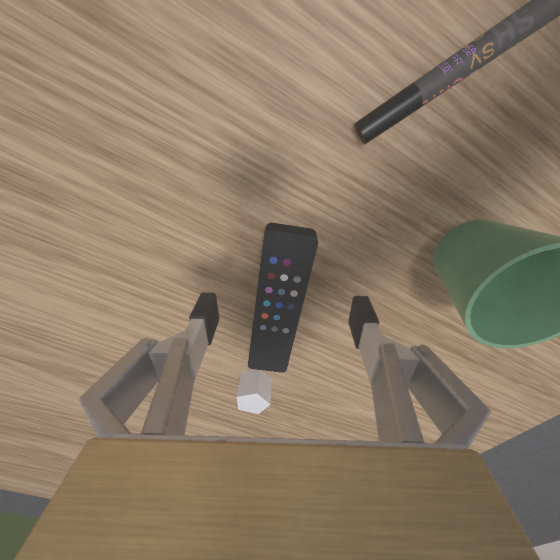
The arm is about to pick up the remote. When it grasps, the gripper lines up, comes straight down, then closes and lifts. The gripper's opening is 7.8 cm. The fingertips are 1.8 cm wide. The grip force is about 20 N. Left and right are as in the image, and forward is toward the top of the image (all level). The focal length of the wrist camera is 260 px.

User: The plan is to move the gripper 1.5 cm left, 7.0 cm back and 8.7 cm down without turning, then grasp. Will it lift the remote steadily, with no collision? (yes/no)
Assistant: yes

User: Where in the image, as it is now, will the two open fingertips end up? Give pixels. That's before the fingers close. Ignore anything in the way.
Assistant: (231, 307) and (307, 309)

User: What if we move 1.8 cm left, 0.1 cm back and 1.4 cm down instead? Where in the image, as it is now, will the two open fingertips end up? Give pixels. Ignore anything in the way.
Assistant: (194, 293) and (317, 296)

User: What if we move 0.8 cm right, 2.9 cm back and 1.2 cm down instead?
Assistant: (239, 328) and (352, 331)

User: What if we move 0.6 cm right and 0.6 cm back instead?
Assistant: (229, 314) and (359, 317)

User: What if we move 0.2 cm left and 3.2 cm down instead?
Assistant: (225, 278) and (337, 280)

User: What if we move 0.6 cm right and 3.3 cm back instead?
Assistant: (233, 346) and (352, 349)

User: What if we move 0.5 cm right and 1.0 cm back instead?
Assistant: (228, 320) and (356, 323)

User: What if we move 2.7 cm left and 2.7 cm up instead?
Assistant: (152, 338) and (306, 342)

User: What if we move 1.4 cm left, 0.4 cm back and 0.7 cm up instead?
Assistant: (192, 319) and (326, 322)
